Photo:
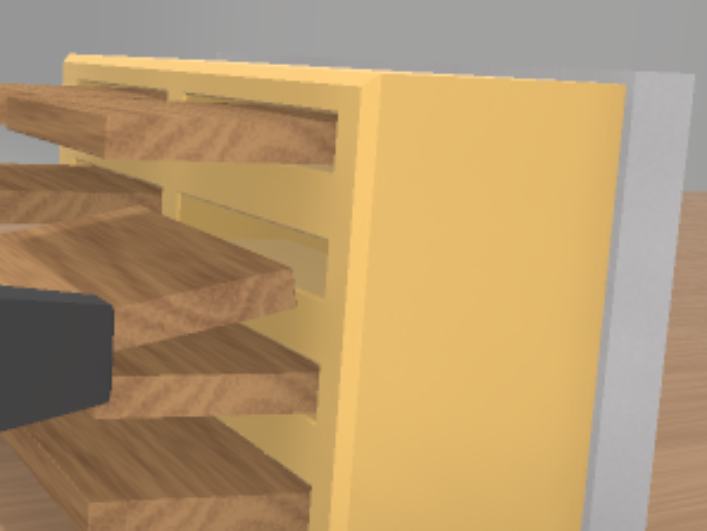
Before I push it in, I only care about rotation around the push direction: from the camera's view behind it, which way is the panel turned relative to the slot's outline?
Clockwise
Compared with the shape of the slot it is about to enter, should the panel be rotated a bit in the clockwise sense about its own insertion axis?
No
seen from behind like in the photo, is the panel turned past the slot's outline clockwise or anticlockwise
clockwise
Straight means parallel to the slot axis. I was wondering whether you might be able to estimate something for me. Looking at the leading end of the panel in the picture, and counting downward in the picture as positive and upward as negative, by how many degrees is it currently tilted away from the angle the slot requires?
-12°
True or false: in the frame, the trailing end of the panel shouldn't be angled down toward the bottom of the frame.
True
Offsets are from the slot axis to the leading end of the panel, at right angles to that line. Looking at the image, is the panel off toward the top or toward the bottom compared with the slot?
It's off toward the bottom of the image.
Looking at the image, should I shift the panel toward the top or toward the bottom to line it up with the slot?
Shift it toward the top of the image.
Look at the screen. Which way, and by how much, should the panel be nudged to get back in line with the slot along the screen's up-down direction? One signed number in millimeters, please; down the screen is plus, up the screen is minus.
-1.7 mm
